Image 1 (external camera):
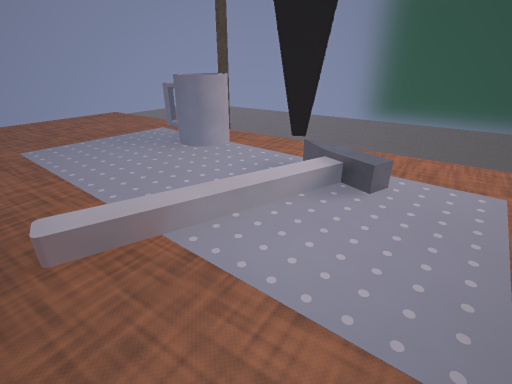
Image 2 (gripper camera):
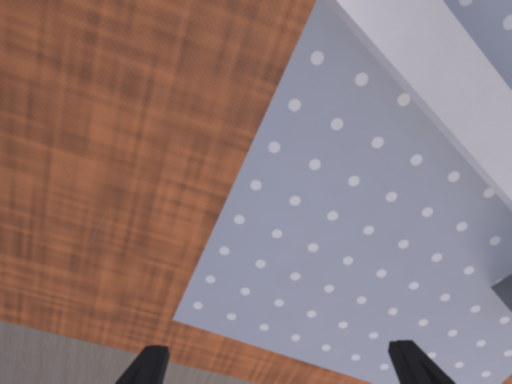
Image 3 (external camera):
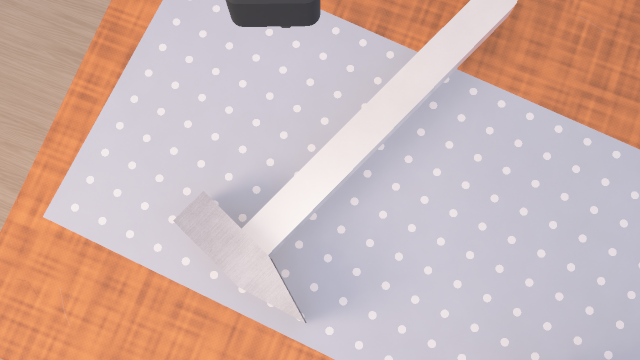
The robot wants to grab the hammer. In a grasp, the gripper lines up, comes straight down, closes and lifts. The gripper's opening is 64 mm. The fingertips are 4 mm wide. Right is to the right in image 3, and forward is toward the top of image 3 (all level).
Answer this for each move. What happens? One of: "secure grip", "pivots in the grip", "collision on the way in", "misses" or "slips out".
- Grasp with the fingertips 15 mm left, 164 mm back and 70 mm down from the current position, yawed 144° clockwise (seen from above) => secure grip
